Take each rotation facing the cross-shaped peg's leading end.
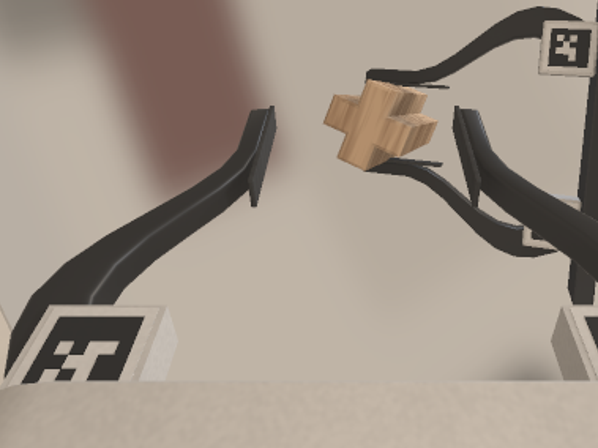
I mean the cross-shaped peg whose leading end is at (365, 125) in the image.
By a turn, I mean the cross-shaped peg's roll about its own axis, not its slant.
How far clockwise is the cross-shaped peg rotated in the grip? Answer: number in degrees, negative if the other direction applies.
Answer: 18.2

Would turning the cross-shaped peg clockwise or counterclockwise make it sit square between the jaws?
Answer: Counterclockwise
